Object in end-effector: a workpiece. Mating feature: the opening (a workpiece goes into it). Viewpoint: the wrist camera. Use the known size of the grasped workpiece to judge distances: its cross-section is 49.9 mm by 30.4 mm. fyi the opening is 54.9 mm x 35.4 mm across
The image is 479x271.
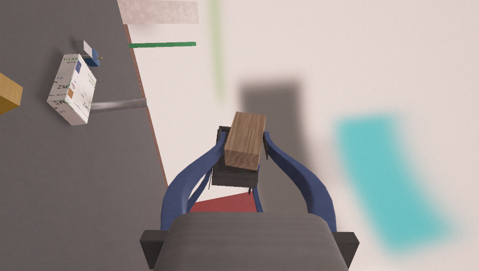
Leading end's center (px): (246, 147)
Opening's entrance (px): (236, 148)
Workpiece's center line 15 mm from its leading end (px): (246, 137)
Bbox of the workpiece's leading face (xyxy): [225, 128, 263, 170]
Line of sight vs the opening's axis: 39°
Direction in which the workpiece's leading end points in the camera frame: [0.01, 0.67, 0.74]
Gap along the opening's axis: 0.007 m
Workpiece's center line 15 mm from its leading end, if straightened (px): (248, 137)
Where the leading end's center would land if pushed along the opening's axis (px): (245, 151)

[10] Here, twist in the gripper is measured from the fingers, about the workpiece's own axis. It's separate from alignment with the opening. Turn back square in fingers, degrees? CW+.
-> -11°

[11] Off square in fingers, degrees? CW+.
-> +11°

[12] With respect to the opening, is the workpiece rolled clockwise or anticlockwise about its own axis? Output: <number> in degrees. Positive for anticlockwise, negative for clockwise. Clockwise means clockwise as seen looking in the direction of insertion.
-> -11

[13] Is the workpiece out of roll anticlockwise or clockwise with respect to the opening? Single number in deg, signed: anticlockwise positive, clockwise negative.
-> -11

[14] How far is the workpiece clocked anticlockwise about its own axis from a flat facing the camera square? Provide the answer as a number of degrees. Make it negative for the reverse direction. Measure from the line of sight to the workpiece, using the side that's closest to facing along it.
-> -9

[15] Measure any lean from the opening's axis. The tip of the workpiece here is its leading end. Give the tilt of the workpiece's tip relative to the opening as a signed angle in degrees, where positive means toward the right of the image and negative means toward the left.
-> +7°

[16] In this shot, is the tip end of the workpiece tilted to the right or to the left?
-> It's tilted to the right.
